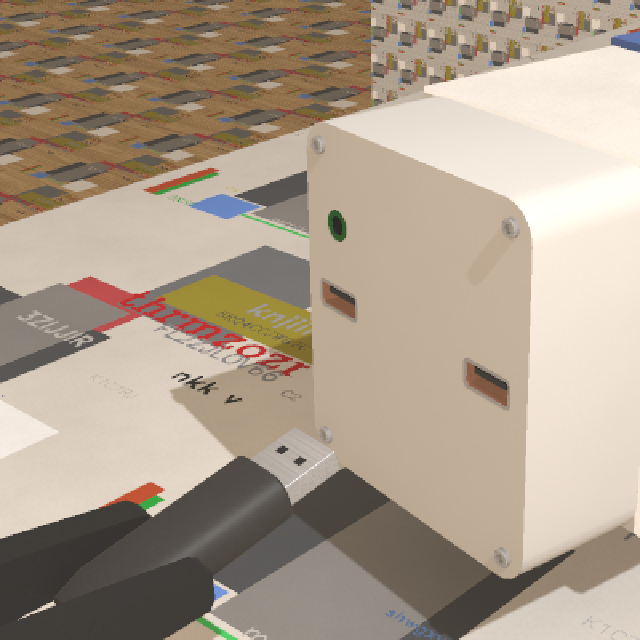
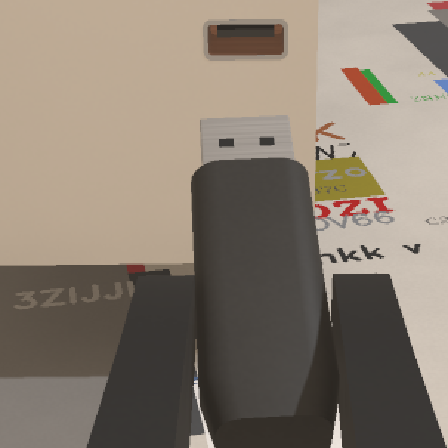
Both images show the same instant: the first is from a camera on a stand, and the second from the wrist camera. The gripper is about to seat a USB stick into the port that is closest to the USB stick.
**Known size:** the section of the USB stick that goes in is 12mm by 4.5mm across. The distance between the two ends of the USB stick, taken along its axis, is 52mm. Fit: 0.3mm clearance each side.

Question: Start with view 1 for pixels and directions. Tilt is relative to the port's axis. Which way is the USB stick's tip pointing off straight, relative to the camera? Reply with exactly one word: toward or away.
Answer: toward
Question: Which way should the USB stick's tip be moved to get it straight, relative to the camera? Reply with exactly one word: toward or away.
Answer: away
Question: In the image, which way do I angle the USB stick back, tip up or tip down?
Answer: Tip down
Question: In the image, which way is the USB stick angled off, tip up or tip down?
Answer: Tip up
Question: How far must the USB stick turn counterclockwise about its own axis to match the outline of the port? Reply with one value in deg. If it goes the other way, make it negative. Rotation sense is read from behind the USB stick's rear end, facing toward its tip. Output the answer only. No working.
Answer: 0
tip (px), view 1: [317, 447]
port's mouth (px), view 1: [486, 383]
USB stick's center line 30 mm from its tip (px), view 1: [185, 544]
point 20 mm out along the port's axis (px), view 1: [406, 413]
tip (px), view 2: [244, 129]
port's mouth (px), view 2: [245, 39]
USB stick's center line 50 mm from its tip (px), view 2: [272, 421]
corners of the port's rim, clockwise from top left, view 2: [207, 24], [283, 23], [283, 54], [208, 55]
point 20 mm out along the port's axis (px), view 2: [244, 79]
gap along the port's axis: 40.5 mm
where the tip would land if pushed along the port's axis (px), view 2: [246, 39]
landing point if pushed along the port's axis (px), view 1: [487, 383]
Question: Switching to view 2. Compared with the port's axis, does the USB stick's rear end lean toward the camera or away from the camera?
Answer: away
